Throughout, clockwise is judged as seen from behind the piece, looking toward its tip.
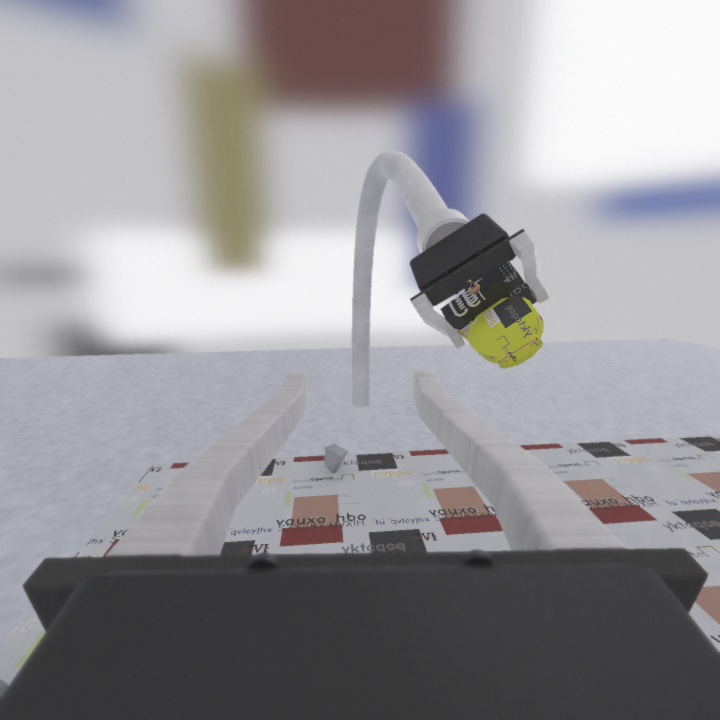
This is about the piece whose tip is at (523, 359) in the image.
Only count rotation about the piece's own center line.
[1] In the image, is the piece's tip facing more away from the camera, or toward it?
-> toward
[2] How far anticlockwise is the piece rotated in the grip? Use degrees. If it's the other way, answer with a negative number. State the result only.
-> -7
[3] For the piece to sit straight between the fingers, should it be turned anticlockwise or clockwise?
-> anticlockwise
